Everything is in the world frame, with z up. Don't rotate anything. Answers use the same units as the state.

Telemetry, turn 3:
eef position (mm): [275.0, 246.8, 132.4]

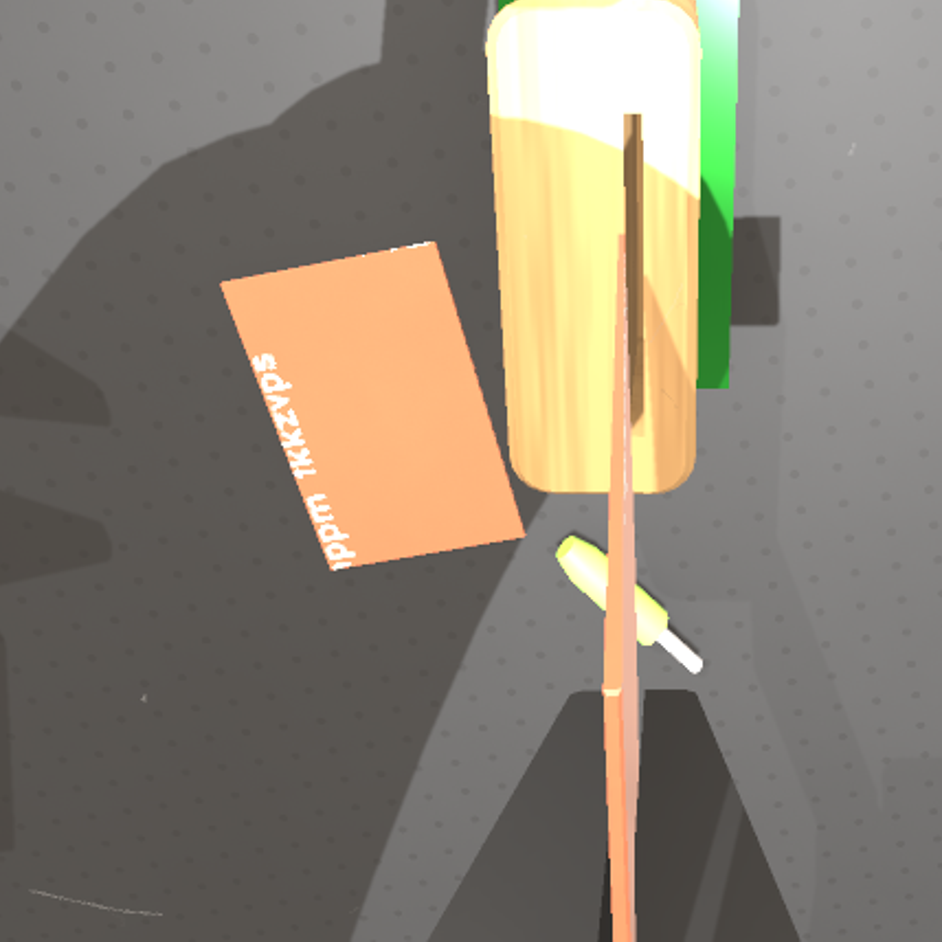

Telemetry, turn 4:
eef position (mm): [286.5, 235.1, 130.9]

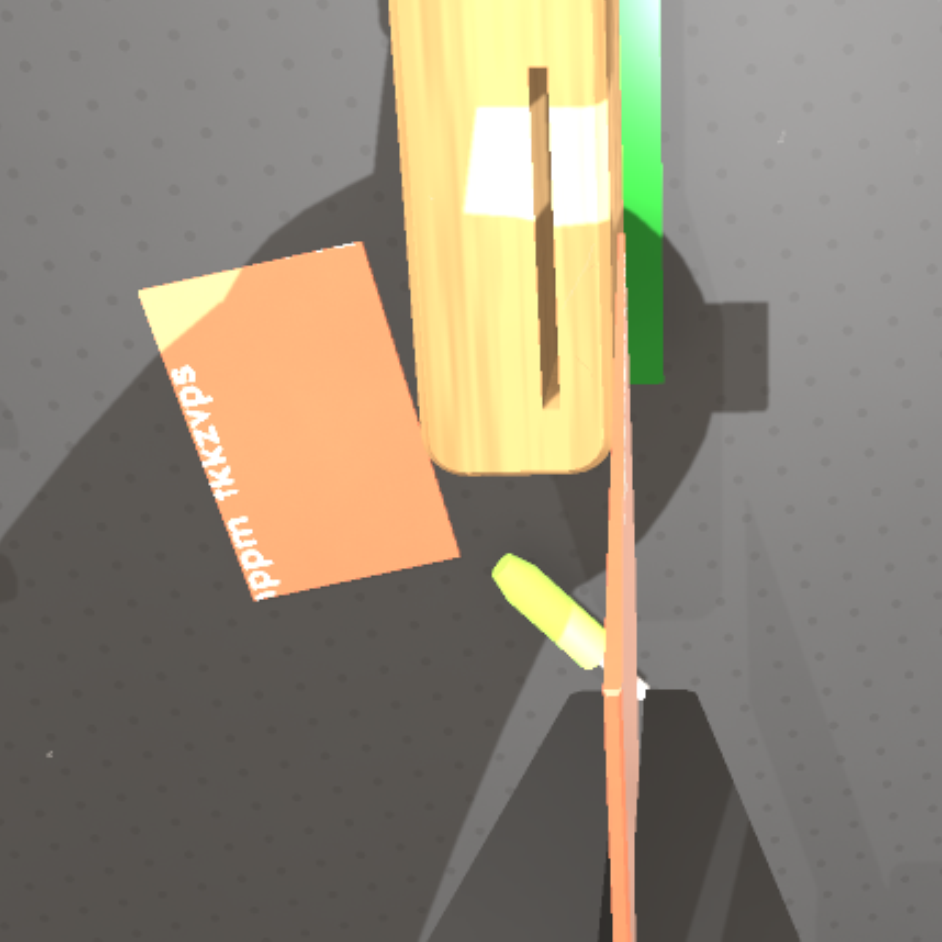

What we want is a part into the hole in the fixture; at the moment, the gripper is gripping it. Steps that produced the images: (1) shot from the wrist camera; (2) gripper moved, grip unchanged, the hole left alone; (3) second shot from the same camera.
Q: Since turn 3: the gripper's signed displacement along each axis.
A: [11.5, -11.7, -1.5]
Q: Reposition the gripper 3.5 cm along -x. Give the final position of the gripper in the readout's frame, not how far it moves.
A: [251.5, 235.1, 130.9]
